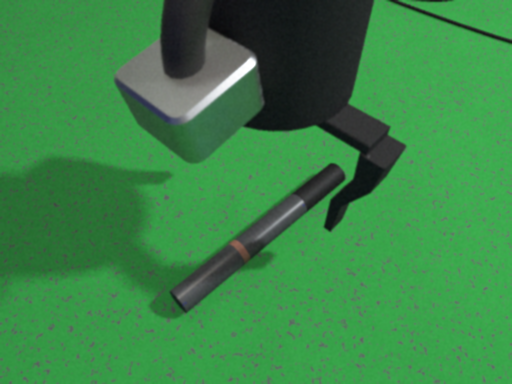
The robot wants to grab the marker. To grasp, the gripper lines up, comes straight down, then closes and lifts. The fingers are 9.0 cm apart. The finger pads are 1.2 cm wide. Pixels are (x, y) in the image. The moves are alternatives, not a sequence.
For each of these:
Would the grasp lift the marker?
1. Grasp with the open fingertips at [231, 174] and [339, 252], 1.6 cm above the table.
No
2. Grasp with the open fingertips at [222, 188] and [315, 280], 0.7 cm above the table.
Yes
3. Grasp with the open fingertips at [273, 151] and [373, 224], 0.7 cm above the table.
Yes
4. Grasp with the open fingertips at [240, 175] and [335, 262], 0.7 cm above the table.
Yes
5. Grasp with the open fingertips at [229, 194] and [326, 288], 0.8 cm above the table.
Yes
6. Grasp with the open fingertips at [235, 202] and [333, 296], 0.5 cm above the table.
Yes
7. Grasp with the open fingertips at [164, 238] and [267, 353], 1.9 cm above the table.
No
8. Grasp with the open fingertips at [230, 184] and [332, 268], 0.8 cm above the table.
Yes
